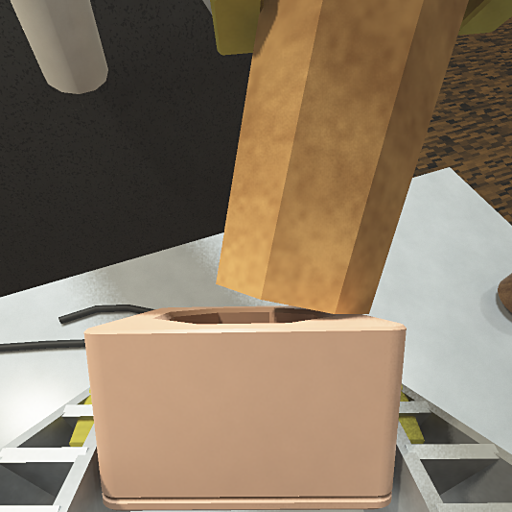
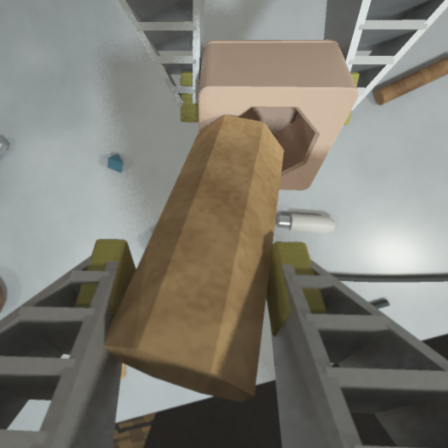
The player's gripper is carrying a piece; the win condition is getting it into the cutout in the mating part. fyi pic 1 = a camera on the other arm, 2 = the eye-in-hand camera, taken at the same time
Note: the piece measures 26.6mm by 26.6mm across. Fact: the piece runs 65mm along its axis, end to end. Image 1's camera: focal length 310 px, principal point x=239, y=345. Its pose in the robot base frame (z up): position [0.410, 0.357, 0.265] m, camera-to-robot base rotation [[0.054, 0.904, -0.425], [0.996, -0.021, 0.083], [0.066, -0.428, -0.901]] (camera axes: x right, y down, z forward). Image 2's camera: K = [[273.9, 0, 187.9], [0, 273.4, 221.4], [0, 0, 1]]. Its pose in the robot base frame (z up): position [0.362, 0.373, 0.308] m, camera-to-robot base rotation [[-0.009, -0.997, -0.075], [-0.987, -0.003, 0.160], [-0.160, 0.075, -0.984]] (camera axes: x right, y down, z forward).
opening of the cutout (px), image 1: x=243, y=313
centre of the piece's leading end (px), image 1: x=289, y=294
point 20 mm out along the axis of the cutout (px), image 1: x=242, y=200
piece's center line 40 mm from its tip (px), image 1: x=351, y=29
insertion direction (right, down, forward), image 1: [0.02, 0.98, 0.19]
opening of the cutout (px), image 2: x=263, y=148
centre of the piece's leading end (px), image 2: x=236, y=156
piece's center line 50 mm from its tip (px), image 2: x=196, y=299
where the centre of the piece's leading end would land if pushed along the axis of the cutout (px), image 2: x=236, y=148
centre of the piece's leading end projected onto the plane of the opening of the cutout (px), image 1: x=289, y=312
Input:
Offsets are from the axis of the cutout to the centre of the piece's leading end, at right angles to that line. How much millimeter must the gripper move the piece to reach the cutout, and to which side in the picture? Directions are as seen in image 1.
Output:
8.6 mm to the left
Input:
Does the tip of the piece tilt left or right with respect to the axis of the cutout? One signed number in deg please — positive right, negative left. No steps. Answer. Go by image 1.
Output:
-12
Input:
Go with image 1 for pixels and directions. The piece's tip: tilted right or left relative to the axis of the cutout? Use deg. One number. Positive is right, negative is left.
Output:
-12
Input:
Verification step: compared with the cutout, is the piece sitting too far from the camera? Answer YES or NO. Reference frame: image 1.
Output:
YES
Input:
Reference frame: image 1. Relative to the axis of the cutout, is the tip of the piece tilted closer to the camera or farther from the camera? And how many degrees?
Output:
farther, 6°
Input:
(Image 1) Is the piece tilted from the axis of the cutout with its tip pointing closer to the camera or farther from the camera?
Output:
farther
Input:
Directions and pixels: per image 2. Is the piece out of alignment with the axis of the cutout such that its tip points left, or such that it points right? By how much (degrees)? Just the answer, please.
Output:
right, 10°
